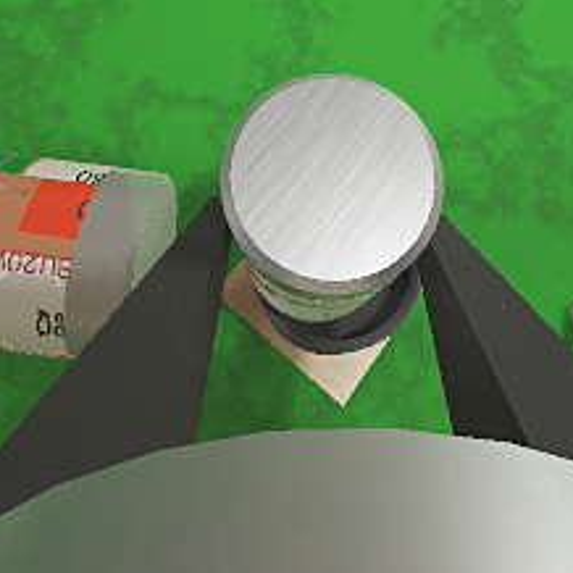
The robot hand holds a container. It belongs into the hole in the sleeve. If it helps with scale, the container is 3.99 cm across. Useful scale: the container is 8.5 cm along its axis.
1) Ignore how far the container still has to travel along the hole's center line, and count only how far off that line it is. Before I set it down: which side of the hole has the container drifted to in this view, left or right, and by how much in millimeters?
Left, 6.9 millimeters
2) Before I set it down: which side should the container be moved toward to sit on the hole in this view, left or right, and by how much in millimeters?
Right, 6.9 millimeters
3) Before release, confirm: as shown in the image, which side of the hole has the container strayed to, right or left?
Left
